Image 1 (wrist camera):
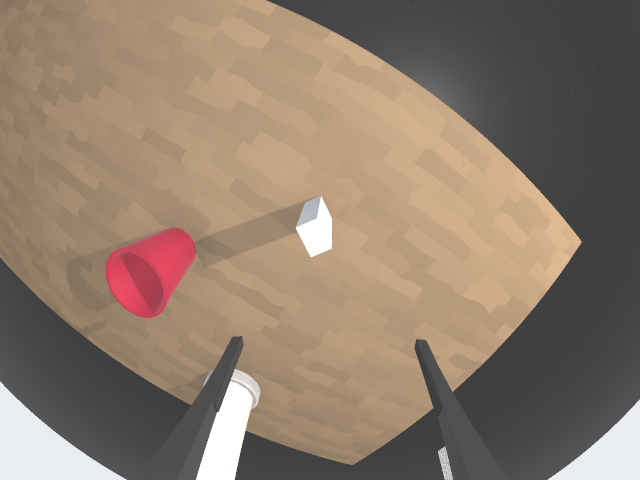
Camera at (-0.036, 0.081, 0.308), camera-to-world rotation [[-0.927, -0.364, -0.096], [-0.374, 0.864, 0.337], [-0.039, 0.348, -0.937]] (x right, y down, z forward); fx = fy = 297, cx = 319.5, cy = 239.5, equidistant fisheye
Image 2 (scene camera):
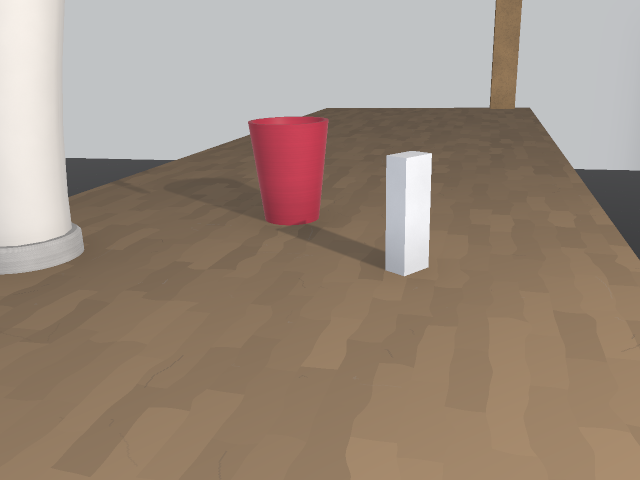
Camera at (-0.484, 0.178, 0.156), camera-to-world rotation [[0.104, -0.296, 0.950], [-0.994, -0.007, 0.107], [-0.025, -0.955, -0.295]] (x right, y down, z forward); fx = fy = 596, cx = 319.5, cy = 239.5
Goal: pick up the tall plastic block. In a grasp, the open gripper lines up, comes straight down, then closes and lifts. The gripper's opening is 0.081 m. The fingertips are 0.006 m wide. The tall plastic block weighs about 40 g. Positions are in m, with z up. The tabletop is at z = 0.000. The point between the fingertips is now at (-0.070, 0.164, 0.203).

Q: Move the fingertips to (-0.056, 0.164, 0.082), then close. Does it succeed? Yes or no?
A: Yes
